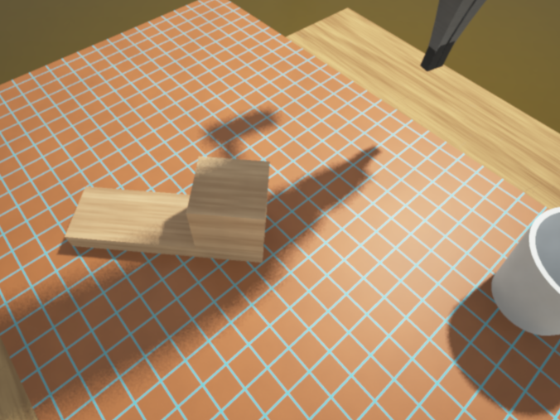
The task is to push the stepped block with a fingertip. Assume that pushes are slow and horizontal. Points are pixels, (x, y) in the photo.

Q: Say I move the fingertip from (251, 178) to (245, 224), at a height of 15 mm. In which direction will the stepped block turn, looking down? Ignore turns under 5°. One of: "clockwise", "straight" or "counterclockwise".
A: clockwise
